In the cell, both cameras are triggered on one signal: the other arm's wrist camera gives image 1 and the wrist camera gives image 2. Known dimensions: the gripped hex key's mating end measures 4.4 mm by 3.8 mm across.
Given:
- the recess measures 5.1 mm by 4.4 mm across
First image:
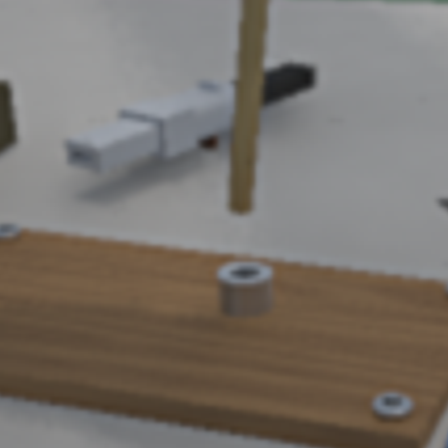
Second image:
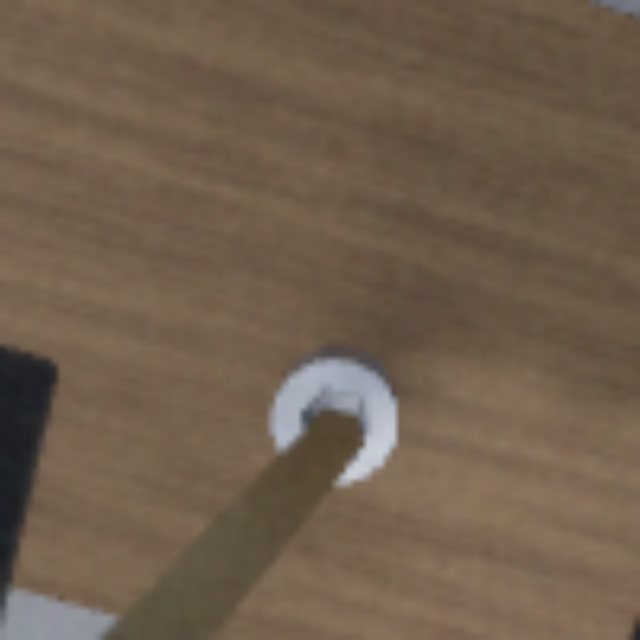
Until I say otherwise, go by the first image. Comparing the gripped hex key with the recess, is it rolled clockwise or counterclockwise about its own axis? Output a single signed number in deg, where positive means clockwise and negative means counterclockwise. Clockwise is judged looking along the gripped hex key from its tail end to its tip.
-3.6

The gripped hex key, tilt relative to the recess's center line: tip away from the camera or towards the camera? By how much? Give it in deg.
Away, 3.9°

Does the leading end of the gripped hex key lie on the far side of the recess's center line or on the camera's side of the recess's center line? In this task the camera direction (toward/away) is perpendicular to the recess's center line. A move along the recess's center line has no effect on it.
Camera's side

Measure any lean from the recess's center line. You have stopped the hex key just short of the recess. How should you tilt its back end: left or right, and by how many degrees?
Left, 6.5°

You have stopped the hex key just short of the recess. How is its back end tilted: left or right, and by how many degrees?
Right, 6.5°

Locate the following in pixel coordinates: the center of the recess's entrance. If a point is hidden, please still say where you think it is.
[244, 272]

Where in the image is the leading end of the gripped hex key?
[239, 210]

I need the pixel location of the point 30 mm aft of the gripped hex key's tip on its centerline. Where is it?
[253, 25]

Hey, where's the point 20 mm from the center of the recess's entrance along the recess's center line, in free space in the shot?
[239, 155]

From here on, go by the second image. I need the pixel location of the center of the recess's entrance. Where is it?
[334, 422]

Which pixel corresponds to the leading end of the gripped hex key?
[335, 437]

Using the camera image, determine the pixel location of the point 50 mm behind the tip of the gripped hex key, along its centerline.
[194, 596]

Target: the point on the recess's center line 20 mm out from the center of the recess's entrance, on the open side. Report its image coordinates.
[329, 484]

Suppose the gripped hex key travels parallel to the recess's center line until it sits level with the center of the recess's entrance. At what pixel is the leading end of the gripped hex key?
[337, 404]

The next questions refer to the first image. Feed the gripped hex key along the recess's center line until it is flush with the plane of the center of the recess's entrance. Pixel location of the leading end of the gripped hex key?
[242, 275]
